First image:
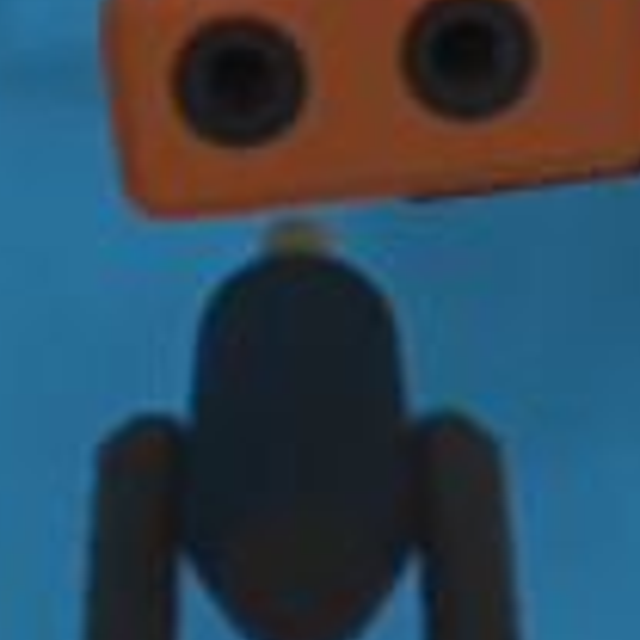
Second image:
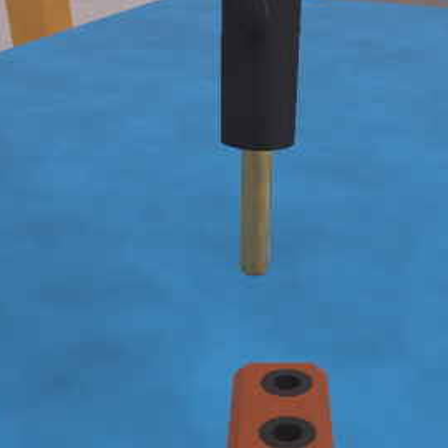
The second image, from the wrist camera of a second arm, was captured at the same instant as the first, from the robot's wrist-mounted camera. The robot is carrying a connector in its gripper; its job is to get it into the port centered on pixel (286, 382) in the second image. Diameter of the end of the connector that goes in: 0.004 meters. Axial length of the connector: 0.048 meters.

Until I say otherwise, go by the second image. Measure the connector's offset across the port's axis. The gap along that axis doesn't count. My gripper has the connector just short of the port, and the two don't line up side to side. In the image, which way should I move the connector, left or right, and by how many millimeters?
Right, 5 mm

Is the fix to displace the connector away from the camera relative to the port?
Yes

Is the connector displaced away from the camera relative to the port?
No

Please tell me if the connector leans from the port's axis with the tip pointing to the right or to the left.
left
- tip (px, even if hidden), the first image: [296, 250]
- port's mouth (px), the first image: [239, 82]
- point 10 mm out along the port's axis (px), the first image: [240, 125]
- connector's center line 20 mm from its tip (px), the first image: [297, 361]
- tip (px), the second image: [254, 272]
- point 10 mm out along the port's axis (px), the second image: [287, 324]
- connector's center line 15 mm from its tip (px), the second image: [257, 164]
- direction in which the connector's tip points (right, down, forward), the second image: [-0.04, 0.87, 0.50]
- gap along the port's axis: 19 mm
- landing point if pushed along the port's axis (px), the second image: [256, 390]
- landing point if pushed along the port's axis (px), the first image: [287, 154]

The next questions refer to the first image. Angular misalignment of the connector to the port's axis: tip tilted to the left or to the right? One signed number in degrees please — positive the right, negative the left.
1
